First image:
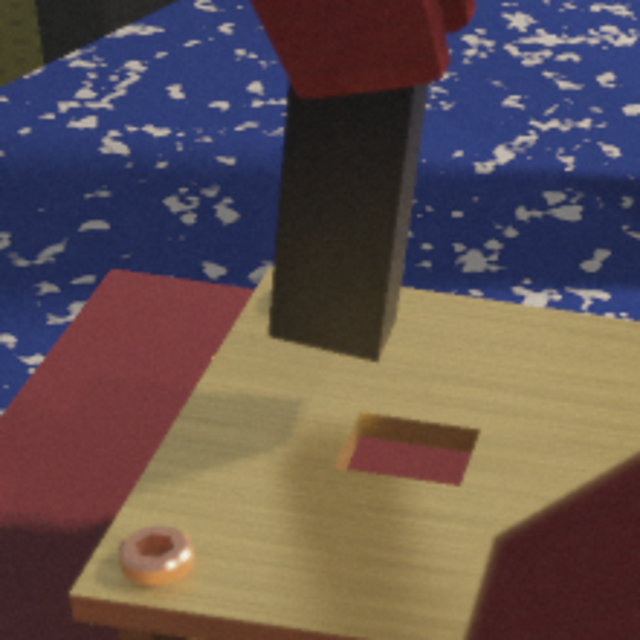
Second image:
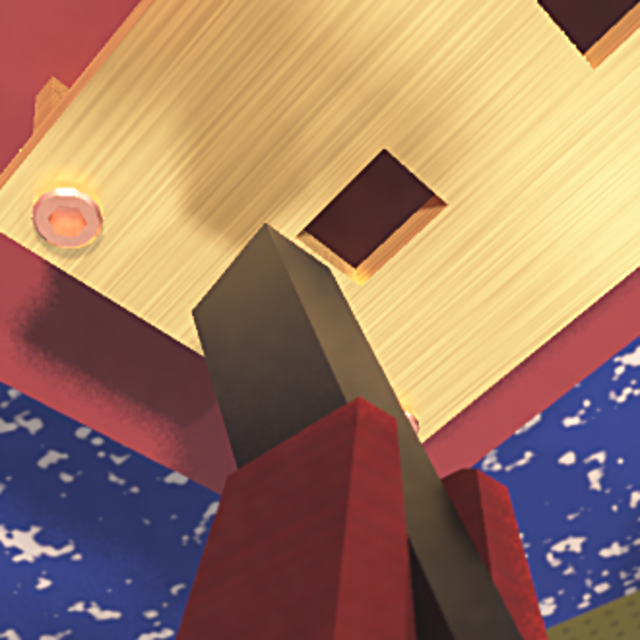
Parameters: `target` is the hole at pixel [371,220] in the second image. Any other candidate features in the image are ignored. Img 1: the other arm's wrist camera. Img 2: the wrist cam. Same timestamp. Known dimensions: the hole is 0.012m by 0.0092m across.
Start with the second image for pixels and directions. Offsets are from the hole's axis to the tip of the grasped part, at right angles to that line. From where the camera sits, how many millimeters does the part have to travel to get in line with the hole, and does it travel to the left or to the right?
12 mm, to the right
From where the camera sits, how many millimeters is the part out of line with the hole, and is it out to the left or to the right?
12 mm, to the left
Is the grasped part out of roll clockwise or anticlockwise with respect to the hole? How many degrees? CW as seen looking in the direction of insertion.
2° anticlockwise
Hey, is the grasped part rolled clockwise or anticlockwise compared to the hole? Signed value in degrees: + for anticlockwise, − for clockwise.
2
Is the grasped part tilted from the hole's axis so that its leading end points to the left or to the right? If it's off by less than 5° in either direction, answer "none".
left
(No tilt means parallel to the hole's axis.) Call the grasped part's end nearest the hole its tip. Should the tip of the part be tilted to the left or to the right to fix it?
The tip should be tilted to the right.
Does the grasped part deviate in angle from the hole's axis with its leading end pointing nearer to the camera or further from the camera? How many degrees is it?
4° further
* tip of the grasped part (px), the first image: (333, 327)
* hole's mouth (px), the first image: (409, 448)
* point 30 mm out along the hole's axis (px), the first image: (406, 166)
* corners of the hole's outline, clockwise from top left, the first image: (360, 411), (481, 429), (460, 486), (333, 467)
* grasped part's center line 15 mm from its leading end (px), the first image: (348, 193)
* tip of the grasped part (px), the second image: (260, 289)
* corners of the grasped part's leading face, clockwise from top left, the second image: (265, 222), (329, 267), (257, 351), (191, 311)
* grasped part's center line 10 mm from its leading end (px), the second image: (285, 348)
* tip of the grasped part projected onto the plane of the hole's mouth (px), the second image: (251, 243)
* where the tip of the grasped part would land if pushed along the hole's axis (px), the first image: (336, 391)
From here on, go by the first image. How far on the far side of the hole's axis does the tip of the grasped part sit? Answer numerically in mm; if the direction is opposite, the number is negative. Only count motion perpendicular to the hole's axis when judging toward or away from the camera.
10
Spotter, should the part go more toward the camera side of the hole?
Yes
